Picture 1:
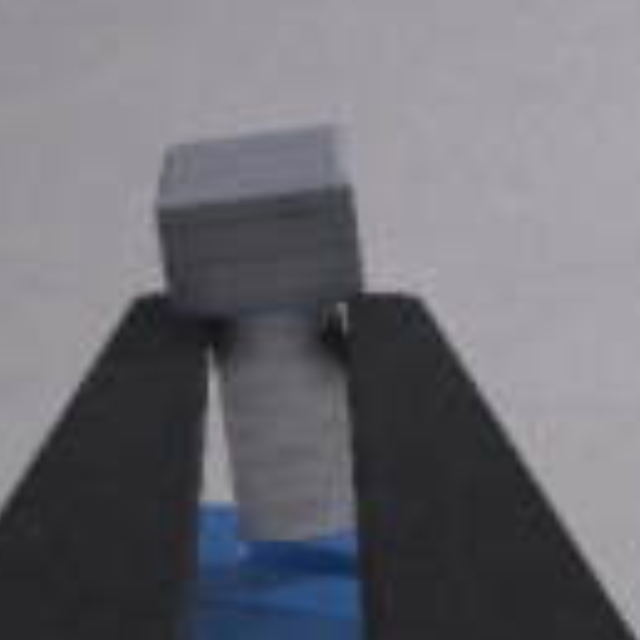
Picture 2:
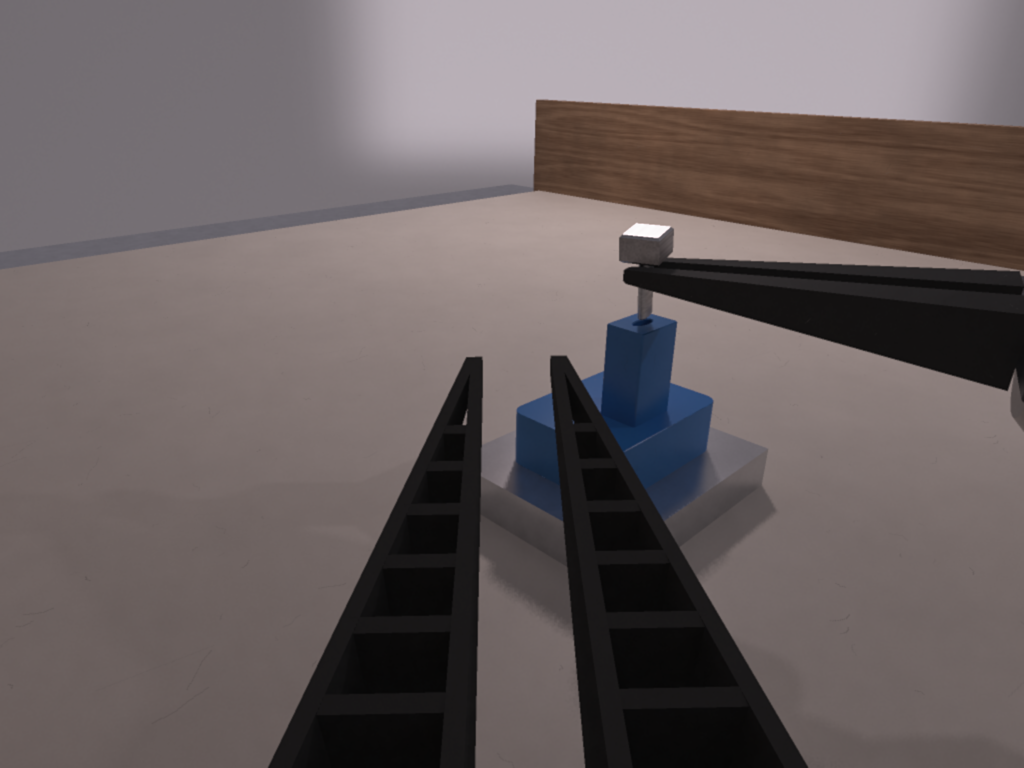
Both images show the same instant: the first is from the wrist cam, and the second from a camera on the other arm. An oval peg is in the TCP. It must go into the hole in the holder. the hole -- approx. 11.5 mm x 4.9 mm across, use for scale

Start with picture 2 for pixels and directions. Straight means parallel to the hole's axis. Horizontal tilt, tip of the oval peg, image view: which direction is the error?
Right
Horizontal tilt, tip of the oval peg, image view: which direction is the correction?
Left
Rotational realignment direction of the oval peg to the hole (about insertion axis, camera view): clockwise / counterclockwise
clockwise
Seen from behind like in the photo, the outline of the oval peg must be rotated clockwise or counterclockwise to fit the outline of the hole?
clockwise
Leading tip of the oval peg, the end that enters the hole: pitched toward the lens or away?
Away
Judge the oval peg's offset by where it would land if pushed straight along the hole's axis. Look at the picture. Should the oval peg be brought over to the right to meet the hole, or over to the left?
left
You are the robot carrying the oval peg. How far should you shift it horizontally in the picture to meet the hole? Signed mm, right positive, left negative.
-0.6 mm
